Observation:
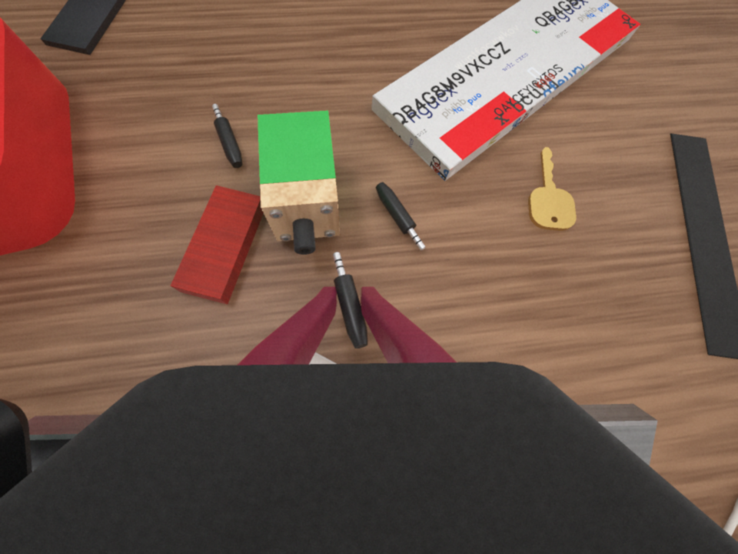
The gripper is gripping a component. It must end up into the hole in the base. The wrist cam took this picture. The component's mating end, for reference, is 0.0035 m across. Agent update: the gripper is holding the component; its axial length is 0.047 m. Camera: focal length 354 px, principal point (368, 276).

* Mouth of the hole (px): (305, 250)
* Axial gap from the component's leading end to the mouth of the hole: 0.40 cm
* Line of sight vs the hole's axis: 67°
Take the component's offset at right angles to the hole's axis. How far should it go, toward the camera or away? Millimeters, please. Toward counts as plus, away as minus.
-3.6 mm
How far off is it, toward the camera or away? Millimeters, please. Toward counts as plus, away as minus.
+3.6 mm
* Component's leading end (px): (336, 253)
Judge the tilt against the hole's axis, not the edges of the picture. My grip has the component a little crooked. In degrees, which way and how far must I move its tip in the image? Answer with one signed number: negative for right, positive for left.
-8°
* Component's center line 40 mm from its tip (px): (357, 331)
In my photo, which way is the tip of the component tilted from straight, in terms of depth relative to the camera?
Away from the camera
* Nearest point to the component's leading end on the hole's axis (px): (305, 258)
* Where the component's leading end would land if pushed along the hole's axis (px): (335, 245)
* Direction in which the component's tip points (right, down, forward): [-0.27, -0.88, 0.40]
